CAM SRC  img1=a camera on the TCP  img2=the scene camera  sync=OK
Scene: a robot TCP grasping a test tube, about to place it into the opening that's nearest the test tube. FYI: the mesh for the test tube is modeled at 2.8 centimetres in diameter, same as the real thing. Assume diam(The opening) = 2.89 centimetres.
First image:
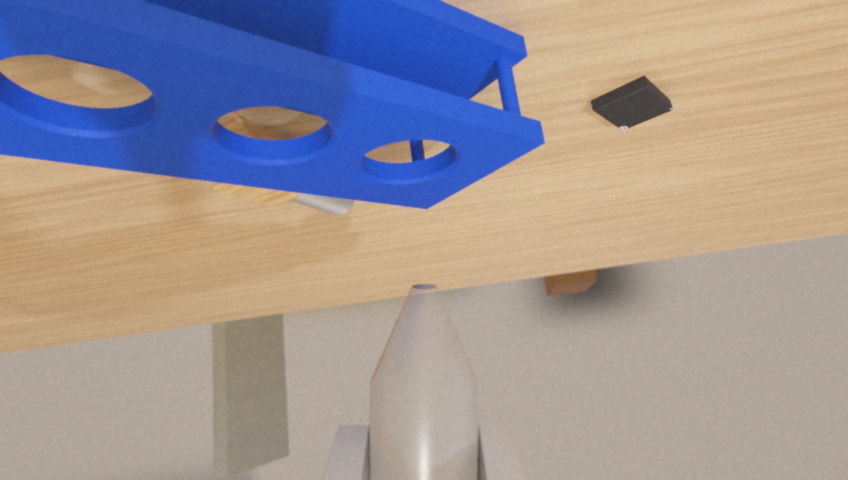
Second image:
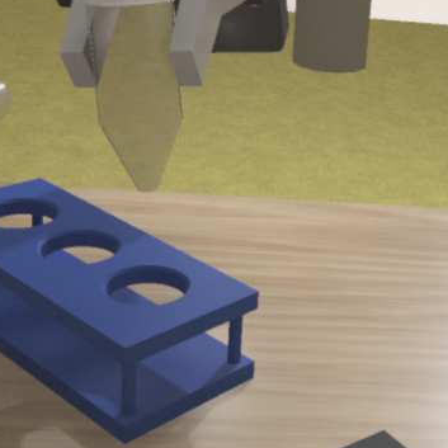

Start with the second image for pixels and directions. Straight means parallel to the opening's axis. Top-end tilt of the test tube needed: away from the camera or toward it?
The top end needs tilting 4.1° toward the camera.

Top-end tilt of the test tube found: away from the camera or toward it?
The top end is tilted 4.1° away from the camera.

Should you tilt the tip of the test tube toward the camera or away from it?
away

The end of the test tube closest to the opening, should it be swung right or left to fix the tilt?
It should be swung left.

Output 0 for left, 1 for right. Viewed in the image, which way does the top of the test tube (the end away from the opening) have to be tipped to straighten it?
1

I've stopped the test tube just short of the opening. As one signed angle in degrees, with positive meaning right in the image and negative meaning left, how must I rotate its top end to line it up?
6.0°
